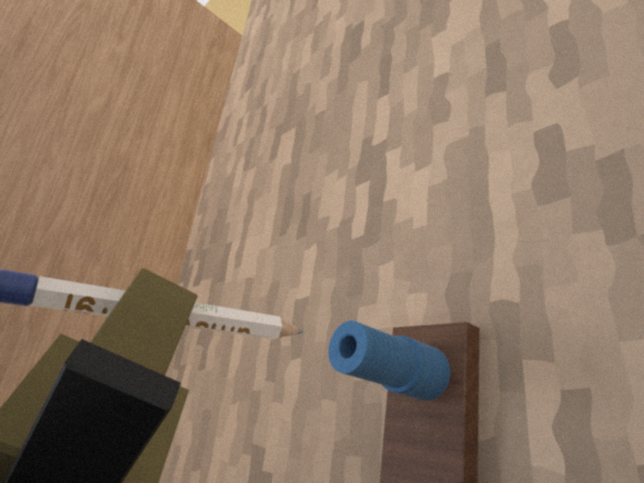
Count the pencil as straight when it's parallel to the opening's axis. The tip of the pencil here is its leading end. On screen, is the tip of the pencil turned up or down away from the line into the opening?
up

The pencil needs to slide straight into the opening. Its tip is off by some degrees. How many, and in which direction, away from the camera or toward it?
6 degrees, toward the camera.

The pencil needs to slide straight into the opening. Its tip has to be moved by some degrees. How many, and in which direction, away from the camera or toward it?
6 degrees, away from the camera.
